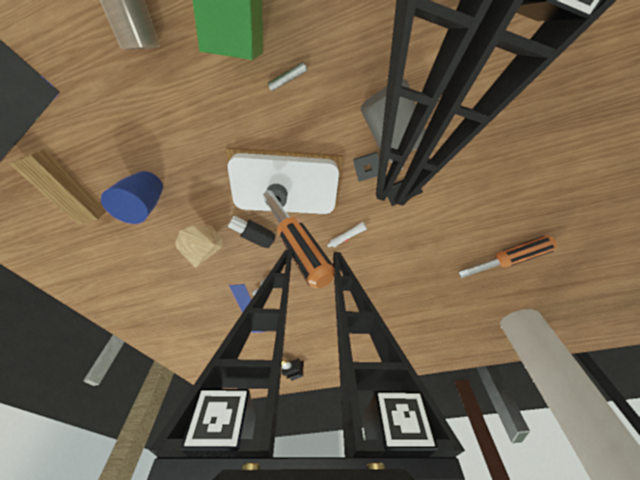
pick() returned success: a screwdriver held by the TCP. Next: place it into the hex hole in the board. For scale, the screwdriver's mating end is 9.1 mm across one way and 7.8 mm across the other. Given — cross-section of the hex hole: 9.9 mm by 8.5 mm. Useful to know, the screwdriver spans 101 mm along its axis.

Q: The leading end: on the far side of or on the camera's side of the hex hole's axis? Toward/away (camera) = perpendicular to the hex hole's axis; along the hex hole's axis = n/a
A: Camera's side

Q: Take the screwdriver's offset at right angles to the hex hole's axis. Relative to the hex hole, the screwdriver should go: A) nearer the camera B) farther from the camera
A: B

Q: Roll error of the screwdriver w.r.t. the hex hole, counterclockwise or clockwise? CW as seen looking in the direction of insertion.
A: Clockwise

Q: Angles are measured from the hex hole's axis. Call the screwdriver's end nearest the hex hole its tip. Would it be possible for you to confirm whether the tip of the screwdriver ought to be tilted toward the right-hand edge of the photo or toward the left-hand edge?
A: It ought to be tilted toward the right-hand edge.

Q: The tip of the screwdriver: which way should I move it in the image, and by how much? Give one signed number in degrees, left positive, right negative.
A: -27°
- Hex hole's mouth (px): (275, 200)
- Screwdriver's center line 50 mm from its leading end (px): (290, 229)
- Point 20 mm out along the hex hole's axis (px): (272, 212)
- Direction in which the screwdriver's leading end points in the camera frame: [-0.47, -0.62, 0.63]
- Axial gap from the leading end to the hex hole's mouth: 6.7 mm
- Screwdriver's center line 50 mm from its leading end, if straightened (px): (257, 231)
